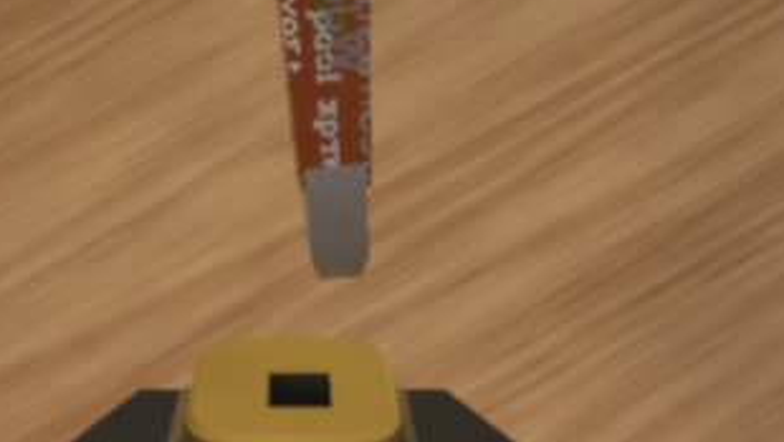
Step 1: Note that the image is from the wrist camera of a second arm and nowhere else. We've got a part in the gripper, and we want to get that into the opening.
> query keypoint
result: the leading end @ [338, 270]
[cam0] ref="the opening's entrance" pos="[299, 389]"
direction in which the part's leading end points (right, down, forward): [0.08, 0.89, 0.45]
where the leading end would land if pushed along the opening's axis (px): [335, 384]

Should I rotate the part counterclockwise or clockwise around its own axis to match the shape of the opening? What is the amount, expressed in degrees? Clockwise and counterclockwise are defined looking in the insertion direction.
4° clockwise
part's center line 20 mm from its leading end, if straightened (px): [341, 122]

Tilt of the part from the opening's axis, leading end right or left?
right

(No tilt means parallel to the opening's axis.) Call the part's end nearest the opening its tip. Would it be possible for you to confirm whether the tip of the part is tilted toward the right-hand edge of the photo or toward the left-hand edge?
It is tilted toward the right-hand edge.
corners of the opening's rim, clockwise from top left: [268, 372], [329, 372], [332, 408], [266, 408]

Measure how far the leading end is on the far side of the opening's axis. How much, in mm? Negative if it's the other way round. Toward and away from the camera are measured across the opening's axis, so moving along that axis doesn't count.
1.8

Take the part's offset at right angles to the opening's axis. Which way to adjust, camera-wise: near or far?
Near.
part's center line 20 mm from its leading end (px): [328, 121]
